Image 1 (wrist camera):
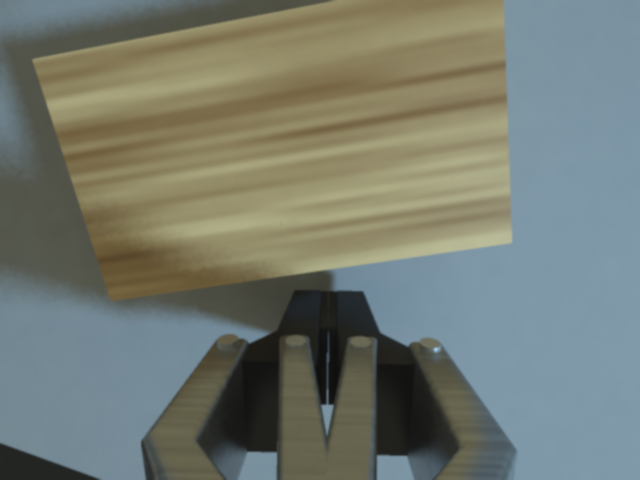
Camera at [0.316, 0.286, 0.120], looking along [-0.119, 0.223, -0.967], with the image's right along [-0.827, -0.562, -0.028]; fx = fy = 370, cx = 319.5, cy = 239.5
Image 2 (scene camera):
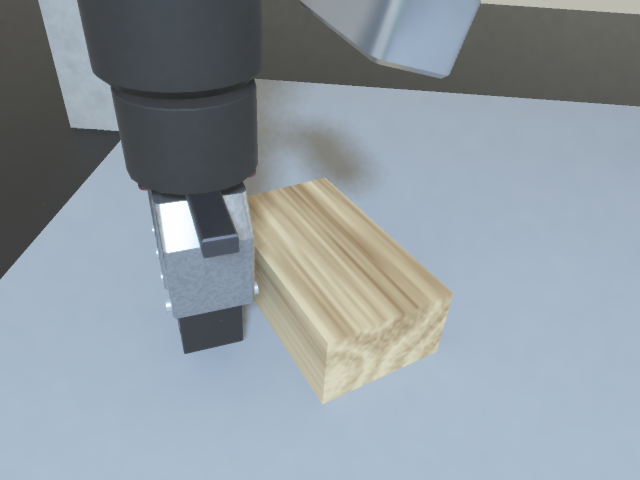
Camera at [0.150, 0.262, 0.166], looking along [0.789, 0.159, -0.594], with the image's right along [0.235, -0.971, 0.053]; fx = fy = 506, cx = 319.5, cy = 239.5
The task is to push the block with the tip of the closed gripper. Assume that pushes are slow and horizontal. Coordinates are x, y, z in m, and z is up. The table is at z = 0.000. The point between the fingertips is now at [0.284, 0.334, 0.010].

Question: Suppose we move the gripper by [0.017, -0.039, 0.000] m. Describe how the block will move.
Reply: It slides, and turns counterclockwise by about 10° (seen from above).

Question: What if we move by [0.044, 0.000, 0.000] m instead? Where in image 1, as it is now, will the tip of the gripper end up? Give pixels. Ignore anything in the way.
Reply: [213, 251]
